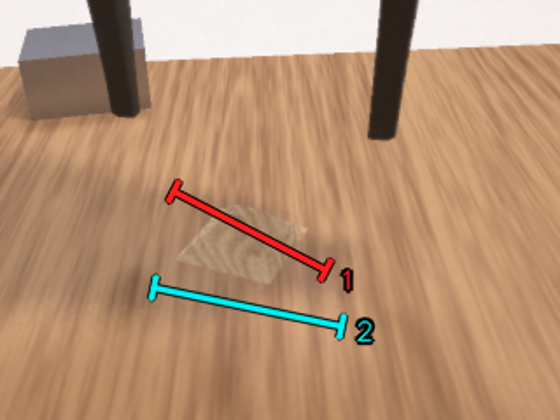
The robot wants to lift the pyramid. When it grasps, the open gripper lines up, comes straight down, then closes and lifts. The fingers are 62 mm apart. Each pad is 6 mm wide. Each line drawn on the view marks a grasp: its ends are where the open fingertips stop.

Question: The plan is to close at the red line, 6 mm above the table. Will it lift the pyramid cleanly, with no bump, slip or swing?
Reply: No.
